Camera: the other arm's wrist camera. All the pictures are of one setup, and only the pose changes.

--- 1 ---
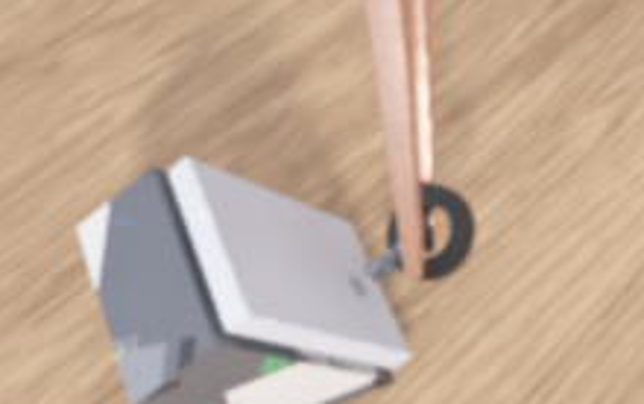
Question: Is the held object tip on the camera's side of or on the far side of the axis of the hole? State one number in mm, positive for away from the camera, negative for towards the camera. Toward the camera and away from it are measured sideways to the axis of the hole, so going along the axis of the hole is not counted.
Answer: 0.0
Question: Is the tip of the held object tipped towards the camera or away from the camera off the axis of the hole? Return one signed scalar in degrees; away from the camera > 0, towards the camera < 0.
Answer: 0
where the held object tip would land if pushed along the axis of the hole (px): (357, 286)
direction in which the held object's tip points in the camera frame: [-0.76, 0.59, 0.26]

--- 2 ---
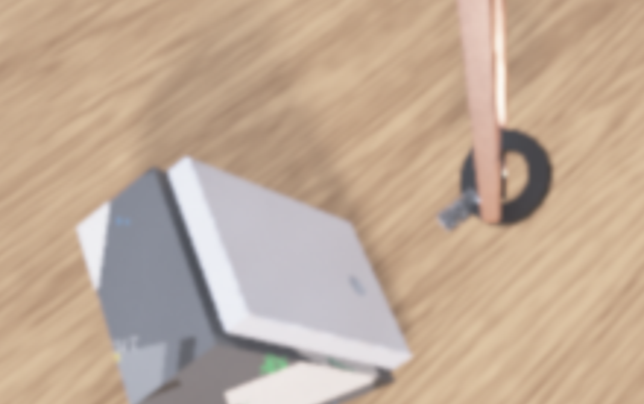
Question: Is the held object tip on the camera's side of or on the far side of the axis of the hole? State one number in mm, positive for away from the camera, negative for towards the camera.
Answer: 0.0
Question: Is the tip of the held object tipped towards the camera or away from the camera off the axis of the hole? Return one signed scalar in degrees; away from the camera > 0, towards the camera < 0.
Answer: 0
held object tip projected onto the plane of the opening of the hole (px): (357, 286)
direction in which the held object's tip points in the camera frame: [-0.77, 0.59, 0.26]

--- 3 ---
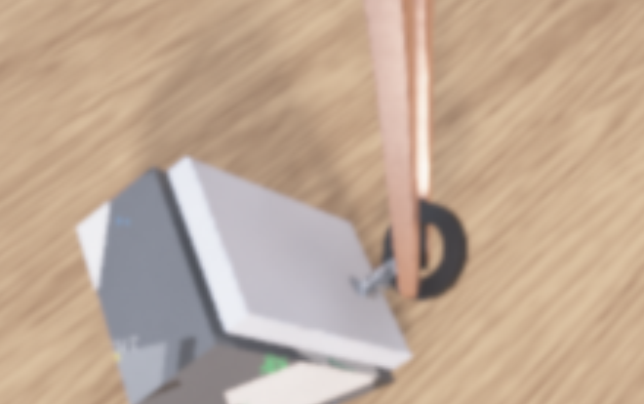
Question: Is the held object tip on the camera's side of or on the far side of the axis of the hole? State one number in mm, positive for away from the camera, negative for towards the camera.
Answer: -3.3
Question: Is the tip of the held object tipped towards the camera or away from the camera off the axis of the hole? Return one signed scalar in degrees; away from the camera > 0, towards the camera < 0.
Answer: +8
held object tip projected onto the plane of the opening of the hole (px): (358, 296)
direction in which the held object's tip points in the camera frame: [-0.74, 0.56, 0.39]

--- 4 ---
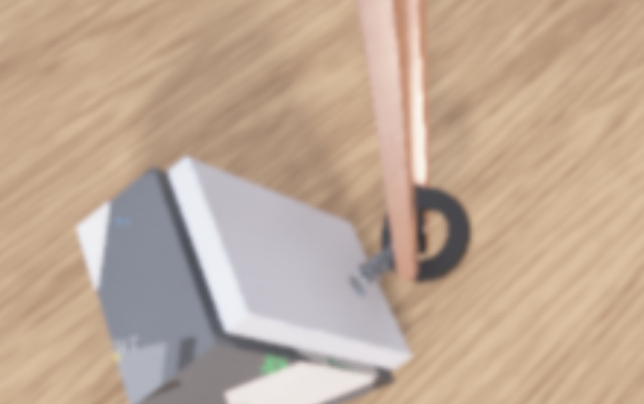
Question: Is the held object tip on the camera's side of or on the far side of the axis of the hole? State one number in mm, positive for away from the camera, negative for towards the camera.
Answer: -0.2
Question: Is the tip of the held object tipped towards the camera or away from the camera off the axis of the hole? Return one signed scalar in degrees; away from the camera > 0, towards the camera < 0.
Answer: -5
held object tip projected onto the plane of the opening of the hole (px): (354, 282)
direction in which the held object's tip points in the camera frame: [-0.81, 0.55, 0.19]

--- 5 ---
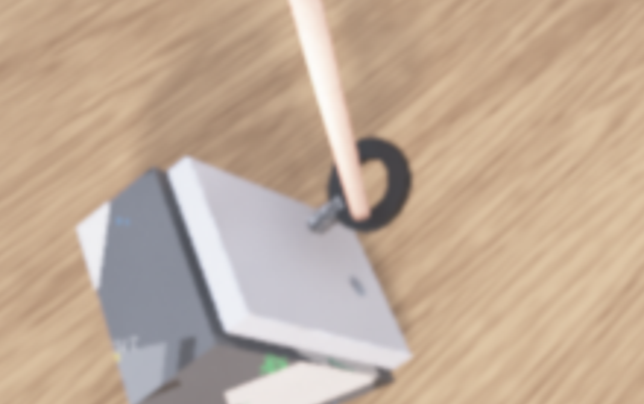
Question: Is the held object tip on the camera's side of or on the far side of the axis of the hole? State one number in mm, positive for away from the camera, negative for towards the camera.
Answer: -1.3
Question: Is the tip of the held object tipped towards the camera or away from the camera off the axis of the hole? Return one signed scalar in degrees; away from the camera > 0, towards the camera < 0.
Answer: +5
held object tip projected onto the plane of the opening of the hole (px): (312, 228)
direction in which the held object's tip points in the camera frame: [-0.75, 0.58, 0.34]

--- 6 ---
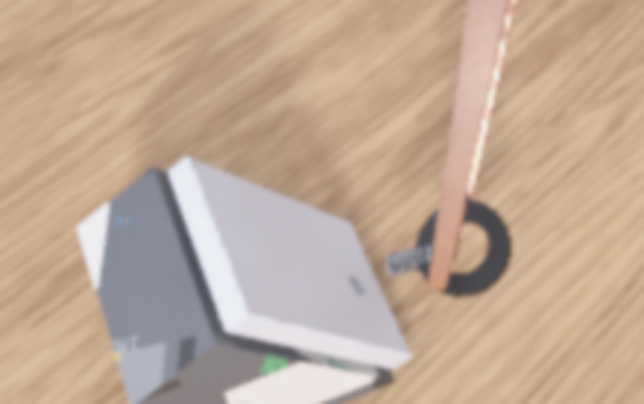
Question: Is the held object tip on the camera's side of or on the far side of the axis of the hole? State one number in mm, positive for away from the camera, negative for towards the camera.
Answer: -4.4
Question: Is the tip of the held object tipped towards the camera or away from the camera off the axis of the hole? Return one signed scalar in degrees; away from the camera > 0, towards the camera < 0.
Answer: 0
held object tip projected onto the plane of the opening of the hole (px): (353, 291)
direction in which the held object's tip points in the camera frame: [-0.93, 0.25, 0.27]

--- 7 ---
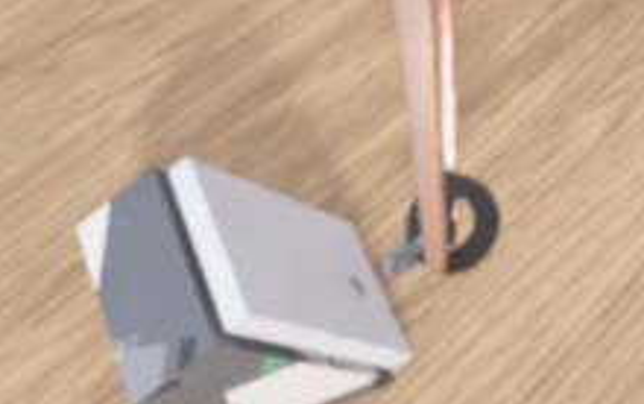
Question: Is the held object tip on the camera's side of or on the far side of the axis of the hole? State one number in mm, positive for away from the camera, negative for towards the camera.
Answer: -9.8
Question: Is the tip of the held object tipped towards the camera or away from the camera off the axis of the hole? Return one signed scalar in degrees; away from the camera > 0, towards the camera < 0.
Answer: 0
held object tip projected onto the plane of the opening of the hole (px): (348, 299)
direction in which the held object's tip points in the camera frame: [-0.77, 0.59, 0.26]

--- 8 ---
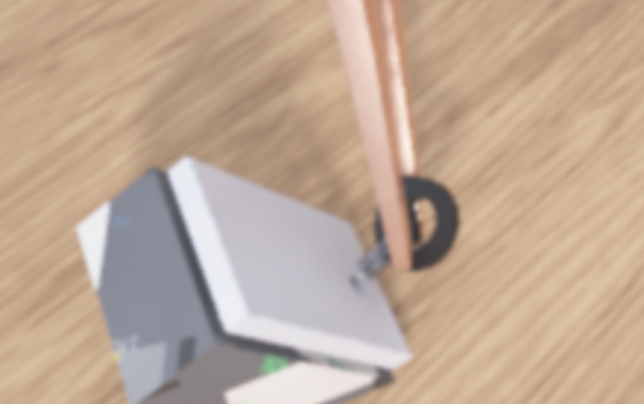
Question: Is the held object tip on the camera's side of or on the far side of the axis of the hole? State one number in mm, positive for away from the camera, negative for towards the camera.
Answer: +2.9
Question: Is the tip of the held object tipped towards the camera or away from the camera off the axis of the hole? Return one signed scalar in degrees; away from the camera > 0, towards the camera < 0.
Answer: 0
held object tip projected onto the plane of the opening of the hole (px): (356, 276)
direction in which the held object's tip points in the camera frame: [-0.71, 0.66, 0.26]
